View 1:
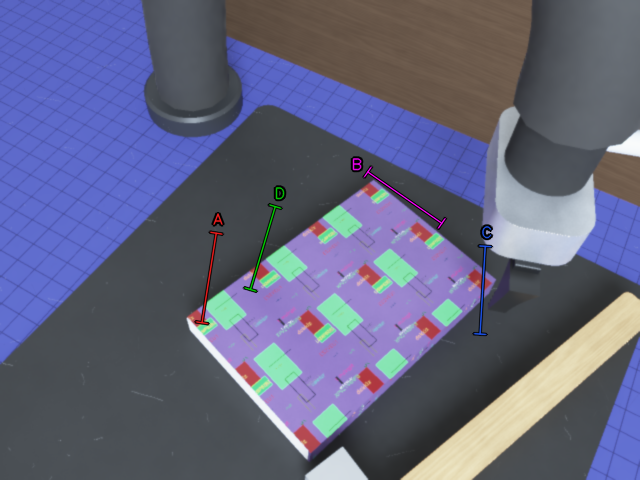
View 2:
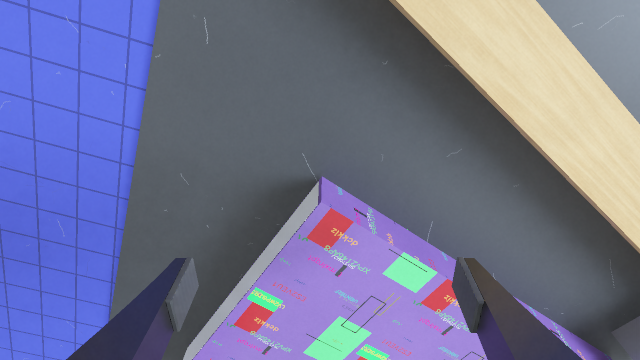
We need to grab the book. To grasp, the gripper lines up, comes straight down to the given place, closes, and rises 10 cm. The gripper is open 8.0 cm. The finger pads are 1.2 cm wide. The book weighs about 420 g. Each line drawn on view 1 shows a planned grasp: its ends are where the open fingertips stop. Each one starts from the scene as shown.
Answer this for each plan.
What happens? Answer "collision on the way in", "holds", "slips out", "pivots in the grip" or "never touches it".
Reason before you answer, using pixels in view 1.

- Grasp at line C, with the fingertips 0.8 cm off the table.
Open fingertips: [480, 334] and [485, 246]
Way in: clear.
The fingers overlap it by 1.3 cm from their tips.
They meet a corner or a slope.
That's too steep for friction to hold.
Answer: slips out

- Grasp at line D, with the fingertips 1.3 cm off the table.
Open fingertips: [250, 289] and [275, 206]
Way in: a finger hits the book at [256, 287].
Answer: collision on the way in
